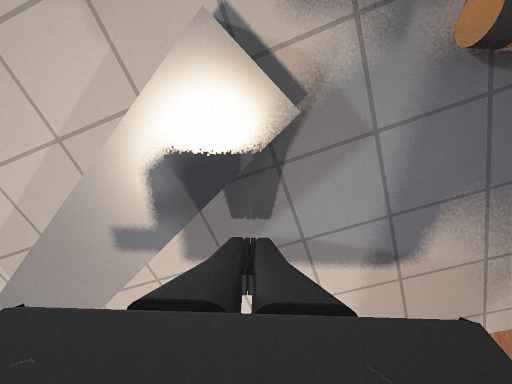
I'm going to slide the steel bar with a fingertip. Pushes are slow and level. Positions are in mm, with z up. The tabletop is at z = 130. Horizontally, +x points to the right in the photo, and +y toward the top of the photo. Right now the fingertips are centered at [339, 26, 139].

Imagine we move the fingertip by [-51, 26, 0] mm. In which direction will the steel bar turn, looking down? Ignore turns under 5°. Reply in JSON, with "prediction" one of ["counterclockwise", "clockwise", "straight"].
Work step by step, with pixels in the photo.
The push goes from [250, 247] to [118, 190].
In the photo, it goes mostly left.
The center of mass is at [119, 223].
The push's line passes above the center of mass.
Pushing left, above the center of mass, turns it counterclockwise.
Answer: {"prediction": "counterclockwise"}

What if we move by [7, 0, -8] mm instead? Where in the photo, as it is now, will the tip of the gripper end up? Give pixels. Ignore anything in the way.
[267, 236]
